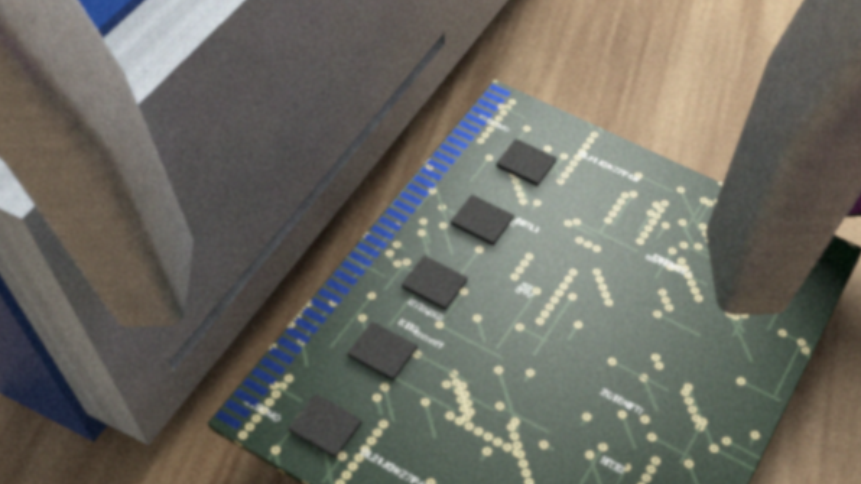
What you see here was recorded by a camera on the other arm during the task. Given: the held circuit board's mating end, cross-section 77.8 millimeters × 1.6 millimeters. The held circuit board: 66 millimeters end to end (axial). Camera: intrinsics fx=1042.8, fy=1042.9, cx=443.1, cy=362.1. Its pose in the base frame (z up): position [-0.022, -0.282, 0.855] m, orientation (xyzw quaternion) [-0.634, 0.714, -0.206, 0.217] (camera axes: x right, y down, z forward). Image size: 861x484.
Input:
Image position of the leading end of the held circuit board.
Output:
[366, 234]
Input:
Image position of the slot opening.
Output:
[323, 183]
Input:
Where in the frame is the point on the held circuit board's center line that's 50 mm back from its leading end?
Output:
[665, 388]
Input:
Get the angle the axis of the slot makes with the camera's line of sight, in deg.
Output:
62°
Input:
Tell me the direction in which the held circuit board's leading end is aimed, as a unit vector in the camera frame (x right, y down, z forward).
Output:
[-0.86, -0.46, 0.24]
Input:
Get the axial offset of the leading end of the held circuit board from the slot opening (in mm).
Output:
11.7 mm
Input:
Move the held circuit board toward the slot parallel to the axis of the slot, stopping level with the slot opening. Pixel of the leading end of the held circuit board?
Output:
[302, 209]
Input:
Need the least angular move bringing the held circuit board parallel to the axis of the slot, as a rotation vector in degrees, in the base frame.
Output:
[-5, 4, 2]
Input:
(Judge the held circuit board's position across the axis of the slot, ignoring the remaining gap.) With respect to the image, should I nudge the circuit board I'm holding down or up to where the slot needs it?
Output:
up
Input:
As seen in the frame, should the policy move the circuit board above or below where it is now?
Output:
Above
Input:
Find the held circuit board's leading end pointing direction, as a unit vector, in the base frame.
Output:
[0.60, 0.79, 0.11]
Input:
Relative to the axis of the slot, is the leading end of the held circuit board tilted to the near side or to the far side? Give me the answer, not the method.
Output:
Near side
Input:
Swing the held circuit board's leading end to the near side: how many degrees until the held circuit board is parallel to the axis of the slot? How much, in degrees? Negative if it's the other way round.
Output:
-4
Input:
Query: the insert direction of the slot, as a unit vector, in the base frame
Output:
[0.57, 0.82, 0.00]
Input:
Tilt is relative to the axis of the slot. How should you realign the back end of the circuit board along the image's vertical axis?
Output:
Tilt it up
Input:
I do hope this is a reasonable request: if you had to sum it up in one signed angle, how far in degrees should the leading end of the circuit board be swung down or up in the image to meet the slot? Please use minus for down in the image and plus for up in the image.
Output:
-5°
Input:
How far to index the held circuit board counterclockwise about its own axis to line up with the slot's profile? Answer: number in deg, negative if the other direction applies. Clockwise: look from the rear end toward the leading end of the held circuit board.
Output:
0
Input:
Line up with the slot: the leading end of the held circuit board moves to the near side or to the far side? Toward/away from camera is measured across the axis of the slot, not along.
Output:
Far side
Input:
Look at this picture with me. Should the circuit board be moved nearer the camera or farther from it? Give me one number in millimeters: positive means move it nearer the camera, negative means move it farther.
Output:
-3.5 mm
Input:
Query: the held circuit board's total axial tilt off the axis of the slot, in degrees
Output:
6°
